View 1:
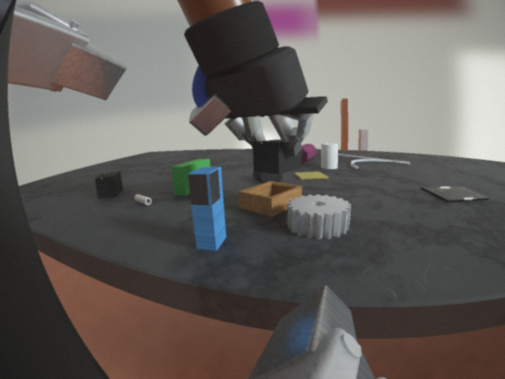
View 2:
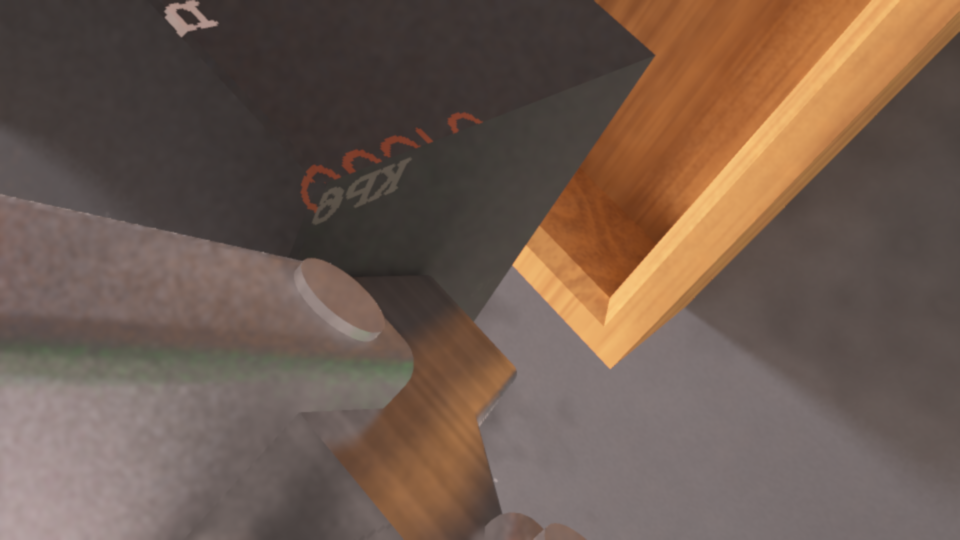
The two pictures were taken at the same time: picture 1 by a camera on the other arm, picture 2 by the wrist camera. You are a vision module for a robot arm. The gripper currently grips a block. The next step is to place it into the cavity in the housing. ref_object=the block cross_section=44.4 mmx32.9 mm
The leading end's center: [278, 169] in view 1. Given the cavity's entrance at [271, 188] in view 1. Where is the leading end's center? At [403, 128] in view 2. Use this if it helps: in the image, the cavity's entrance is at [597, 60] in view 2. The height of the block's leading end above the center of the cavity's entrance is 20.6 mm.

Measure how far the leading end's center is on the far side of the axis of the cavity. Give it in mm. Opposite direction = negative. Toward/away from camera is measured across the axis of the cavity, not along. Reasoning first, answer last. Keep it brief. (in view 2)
View 2: leading end at [403, 128], cavity at [597, 60]
View 1: leading end at [278, 169], cavity at [271, 188]
Let g be the gap along the axis, d the offset away from view 2's camera, and s the offset downward in view 2
s ≈ 0.0 mm
In view 2 it looks 18.9 mm out along the axis: 0.56 g + 0.83 d = 18.9
In view 1 it looks 20.6 mm out along the axis: 0.97 g + 0.08 d + 0.24 s = 20.6
Solving: g = 20.5 mm, d = 8.9 mm
So: 8.9
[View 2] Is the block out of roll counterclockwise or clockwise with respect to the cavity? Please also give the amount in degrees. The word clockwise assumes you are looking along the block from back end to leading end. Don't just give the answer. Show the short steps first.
Across its leading end, its midline runs from [295, 18] to [523, 250]
Matched to the cavity, that would run from [296, 16] to [522, 252]
So it's rolled about 1° counterclockwise
So: Counterclockwise, 1 degree
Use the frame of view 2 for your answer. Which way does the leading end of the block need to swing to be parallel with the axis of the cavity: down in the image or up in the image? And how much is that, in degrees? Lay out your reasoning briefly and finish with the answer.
Leading end at [403, 128]
20 mm back along its center line: [226, 191]
If it were straight, that would be at [225, 190]
The difference has a component of 1.8 px down in the image
At about 13.11 px/mm, that's 1.8 / 13.11 = 0.1 mm
Its back end leans asin(0.1 / 20) = 0° that way
So: 0 degrees
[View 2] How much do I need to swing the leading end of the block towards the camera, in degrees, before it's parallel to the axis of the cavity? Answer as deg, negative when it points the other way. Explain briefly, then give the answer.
Leading end at [403, 128]
20 mm back along its center line: [226, 191]
If it were straight, that would be at [225, 190]
The difference has a component of 0.7 px closer to the camera
At about 6.76 px/mm, that's 0.7 / 6.76 = 0.1 mm
Its back end leans asin(0.1 / 20) = 0° that way
So: 0
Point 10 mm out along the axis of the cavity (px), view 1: [270, 179]
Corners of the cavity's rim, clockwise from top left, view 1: [245, 190], [271, 182], [294, 186], [270, 195]
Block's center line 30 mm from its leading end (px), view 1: [277, 142]
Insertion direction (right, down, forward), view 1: [0.04, 0.97, 0.26]
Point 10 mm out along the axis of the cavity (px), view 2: [541, 80]
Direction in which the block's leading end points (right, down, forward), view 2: [0.63, -0.36, 0.69]
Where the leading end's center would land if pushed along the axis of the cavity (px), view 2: [533, 83]
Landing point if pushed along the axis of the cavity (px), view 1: [278, 187]
